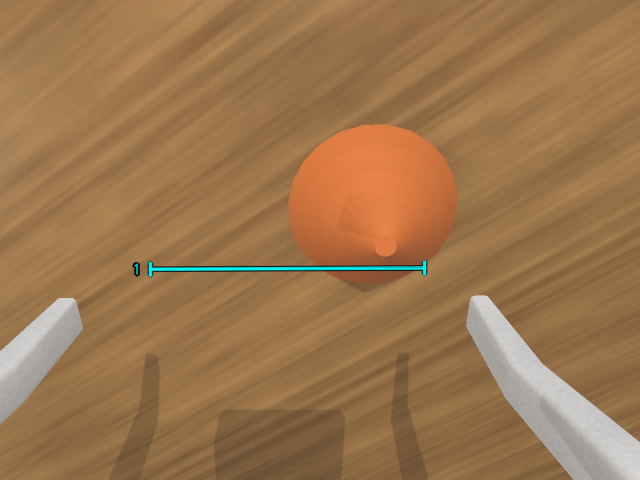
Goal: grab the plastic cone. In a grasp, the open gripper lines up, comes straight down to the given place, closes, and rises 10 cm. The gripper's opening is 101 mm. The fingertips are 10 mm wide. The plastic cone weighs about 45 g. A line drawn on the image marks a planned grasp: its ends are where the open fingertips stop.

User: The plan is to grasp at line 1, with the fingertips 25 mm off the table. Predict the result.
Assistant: A finger catches its edge, and pushes it aside.
